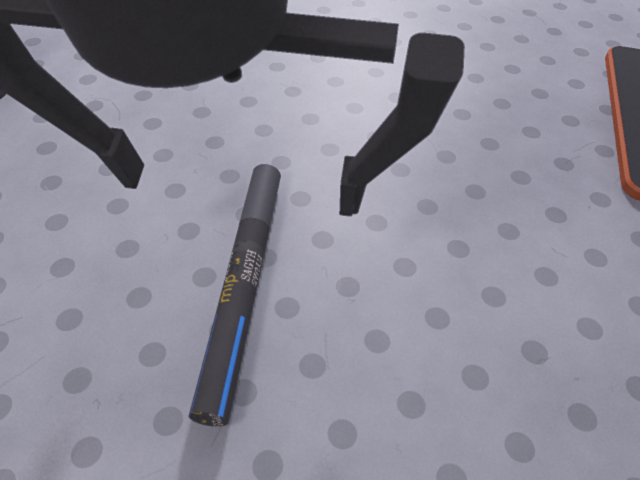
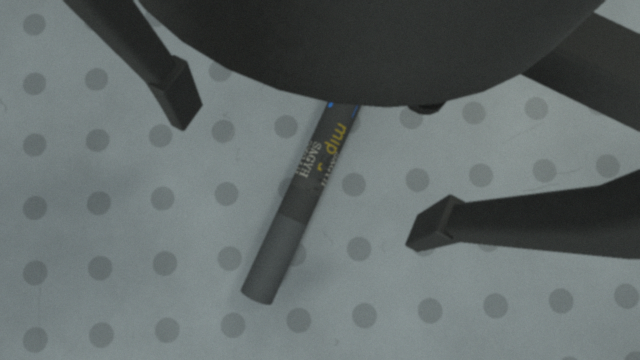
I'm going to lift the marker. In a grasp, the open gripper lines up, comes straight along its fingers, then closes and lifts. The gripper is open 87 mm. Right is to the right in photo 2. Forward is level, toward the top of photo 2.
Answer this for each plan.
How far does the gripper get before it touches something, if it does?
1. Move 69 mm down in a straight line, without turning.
About 55 mm
